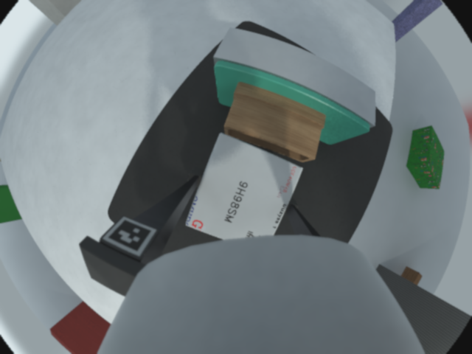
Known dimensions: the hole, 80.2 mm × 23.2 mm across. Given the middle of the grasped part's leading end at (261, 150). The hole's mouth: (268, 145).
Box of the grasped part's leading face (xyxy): [220, 132, 302, 168]
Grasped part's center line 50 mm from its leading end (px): (240, 202)
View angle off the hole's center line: 75°
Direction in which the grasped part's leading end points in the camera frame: [0.37, -0.92, -0.09]
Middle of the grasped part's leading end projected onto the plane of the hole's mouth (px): (264, 141)
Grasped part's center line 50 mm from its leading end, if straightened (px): (243, 204)

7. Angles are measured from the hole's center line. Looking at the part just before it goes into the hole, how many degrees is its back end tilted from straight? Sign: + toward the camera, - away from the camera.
-5°

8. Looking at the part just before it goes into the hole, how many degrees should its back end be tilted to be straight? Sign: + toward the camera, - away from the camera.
+5°

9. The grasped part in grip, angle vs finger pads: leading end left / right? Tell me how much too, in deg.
Right, 5°

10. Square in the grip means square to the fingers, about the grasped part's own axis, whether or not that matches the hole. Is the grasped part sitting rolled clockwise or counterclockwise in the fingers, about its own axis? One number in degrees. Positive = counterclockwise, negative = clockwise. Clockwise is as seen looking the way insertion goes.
0

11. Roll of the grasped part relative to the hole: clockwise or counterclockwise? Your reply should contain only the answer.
Clockwise

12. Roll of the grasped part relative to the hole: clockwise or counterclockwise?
Clockwise

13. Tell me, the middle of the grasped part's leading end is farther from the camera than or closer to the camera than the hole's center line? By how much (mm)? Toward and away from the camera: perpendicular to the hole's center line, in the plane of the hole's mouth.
Hard to tell from this view: somewhere between 11 mm closer and 5 mm farther. I'd look again from closer, or from another side.
